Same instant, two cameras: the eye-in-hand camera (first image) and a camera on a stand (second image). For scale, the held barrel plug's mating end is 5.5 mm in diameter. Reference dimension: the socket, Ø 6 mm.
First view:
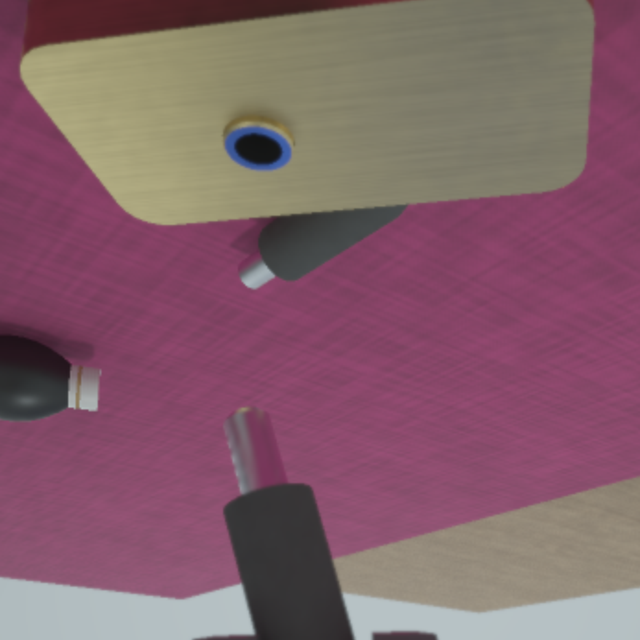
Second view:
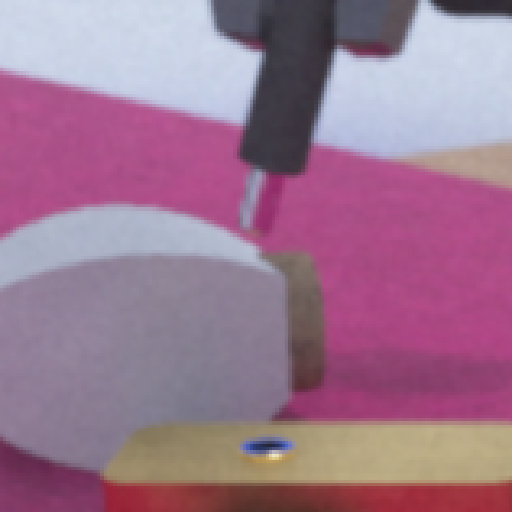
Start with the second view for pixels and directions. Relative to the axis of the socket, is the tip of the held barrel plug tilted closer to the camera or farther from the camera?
farther
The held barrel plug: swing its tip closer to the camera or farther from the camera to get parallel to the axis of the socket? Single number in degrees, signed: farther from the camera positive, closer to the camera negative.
-6
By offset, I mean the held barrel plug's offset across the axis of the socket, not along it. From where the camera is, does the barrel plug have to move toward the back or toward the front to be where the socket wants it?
back
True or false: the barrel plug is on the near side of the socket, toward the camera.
True
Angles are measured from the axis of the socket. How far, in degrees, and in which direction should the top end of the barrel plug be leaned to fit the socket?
16° to the left
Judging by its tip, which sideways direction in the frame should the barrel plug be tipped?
Right
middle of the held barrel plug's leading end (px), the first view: (244, 414)
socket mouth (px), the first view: (258, 149)
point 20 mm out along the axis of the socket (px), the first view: (250, 295)
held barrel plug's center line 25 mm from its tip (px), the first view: (299, 617)
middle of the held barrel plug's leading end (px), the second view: (253, 231)
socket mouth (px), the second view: (267, 446)
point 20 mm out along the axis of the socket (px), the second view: (261, 321)
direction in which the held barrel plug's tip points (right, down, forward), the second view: [-0.29, 0.91, 0.30]
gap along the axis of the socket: 35 mm
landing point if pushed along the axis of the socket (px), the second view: (263, 448)
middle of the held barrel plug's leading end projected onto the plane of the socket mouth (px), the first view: (258, 156)
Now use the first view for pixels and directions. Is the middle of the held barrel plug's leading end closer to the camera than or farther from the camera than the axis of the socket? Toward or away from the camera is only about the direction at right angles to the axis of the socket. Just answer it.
farther
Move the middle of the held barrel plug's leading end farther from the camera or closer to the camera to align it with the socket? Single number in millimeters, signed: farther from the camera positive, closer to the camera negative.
-1
